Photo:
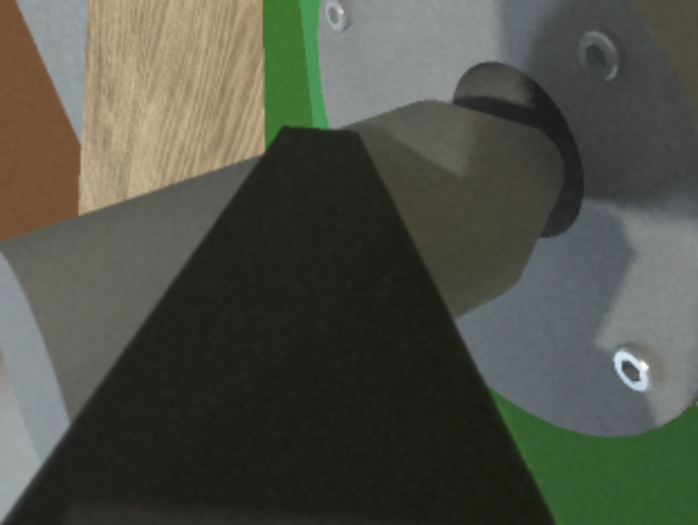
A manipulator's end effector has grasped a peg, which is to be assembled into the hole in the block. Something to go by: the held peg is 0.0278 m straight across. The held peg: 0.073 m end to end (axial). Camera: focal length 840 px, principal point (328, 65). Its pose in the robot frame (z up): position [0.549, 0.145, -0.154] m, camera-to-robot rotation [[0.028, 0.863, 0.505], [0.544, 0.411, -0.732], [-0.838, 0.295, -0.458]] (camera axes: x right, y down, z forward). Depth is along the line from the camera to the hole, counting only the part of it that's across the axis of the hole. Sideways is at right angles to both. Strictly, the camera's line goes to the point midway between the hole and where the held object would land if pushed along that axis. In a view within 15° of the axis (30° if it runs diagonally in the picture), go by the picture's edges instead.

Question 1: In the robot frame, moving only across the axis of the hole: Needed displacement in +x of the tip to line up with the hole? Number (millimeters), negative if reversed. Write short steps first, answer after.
Move down in the image ≈ -3.1 mm, along [0.68, 0.73, 0.00]
Move away from the camera ≈ 4.6 mm, along [0.73, -0.68, 0.00]
x: -3.1 × 0.68 + 4.6 × 0.73 = 1.2 mm
Answer: 1.2
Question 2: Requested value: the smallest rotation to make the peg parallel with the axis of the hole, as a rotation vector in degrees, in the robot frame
[3, 5, 0]
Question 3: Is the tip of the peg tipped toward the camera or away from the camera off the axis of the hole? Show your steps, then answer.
If it were straight, the peg would be seen about 53° from end-on
It's seen about 47° from end-on
Its rear end leans 53 - 47 = 6° toward the camera, so its tip points away from the camera
Answer: away
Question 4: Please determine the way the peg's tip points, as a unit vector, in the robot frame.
[0.09, -0.04, -0.99]
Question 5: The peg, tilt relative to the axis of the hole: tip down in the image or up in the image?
down
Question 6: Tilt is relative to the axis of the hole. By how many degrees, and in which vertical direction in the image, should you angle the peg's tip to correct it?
2° up
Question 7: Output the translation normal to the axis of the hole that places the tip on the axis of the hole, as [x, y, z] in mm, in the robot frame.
[1.2, -5.4, 0.0]
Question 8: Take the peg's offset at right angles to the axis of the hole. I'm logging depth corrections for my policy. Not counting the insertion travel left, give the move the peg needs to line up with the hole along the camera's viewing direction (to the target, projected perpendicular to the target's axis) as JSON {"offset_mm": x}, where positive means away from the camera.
{"offset_mm": 4.6}
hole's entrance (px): (511, 150)
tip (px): (534, 162)
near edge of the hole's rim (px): (567, 123)
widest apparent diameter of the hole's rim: 189 px
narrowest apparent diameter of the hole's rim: 112 px
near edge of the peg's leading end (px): (559, 151)
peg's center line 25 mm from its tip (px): (403, 219)
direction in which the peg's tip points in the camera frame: [0.81, -0.23, 0.54]
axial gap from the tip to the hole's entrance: 0.7 mm
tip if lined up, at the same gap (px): (508, 151)
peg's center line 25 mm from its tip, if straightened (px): (397, 228)
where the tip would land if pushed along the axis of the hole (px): (538, 161)
